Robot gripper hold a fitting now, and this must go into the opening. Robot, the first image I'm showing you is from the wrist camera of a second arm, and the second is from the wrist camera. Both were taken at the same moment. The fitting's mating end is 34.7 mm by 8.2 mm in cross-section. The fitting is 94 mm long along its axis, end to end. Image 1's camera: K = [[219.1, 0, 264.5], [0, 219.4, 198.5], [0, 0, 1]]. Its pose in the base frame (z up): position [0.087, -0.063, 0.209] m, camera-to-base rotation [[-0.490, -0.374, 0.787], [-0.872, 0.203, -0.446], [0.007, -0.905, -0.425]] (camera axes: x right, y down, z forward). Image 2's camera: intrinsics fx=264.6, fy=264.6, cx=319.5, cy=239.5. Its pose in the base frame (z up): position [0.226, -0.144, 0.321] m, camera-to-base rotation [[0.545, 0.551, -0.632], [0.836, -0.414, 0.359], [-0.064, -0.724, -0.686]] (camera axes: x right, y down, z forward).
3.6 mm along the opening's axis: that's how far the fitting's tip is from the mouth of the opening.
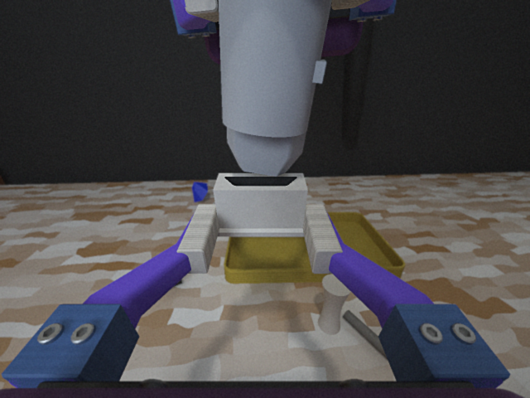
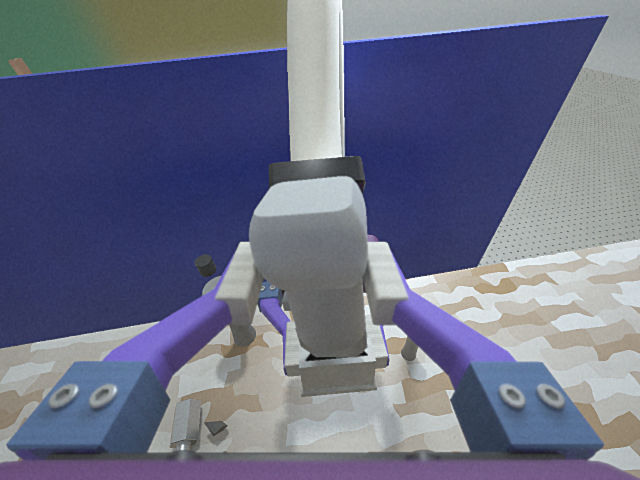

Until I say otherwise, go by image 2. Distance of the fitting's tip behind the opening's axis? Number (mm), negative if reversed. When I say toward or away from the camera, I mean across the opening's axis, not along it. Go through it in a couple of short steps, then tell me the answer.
Image 2: leading end at (336, 352), opening at (336, 351)
Image 1: leading end at (261, 171), opening at (260, 181)
Let g be the gap along the axis, d the offset away from image 2's camera, and s the offset to the right in image 2
s ≈ 0.0 mm
In image 2 it looks -0.5 mm out along the axis: 0.56 g + 0.83 d = -0.5
In image 1 it looks 4.6 mm out along the axis: 0.86 g - 0.51 d + 0.04 s = 4.6
Solving: g = 3.6 mm, d = -3.0 mm
Answer: -3.0
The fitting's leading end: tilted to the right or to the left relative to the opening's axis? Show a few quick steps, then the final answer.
Leading end at (336, 352)
50 mm back along its center line: (323, 284)
If it were straight, that would be at (332, 284)
The difference has a component of 8.8 px to the left
At about 2.25 px/mm, that's 8.8 / 2.25 = 3.9 mm
Its rear end leans asin(3.9 / 50) = 4° that way, so its leading end points to the right
Answer: right
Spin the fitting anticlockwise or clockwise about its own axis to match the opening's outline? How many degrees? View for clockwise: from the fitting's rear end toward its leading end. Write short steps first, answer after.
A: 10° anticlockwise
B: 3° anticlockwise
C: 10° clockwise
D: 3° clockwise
Across its leading end, its midline runs from (316, 352) to (355, 353)
Matched to the opening, that would run from (316, 355) to (355, 350)
So it's rolled about 10° clockwise
Answer: A
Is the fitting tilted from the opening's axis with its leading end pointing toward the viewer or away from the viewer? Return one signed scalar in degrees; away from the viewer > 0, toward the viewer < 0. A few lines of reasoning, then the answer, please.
Leading end at (336, 352)
50 mm back along its center line: (323, 284)
If it were straight, that would be at (332, 284)
The difference has a component of 0.3 px away from the viewer
At about 1.55 px/mm, that's 0.3 / 1.55 = 0.2 mm
Its rear end leans asin(0.2 / 50) = 0° that way
Answer: 0
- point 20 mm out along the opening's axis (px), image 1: (260, 139)
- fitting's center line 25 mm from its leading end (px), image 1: (265, 116)
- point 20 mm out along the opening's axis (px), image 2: (334, 328)
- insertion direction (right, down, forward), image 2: [0.07, 0.84, 0.54]
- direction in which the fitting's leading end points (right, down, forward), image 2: [0.15, 0.83, 0.54]
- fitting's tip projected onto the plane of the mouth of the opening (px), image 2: (336, 356)
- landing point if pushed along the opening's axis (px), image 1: (261, 177)
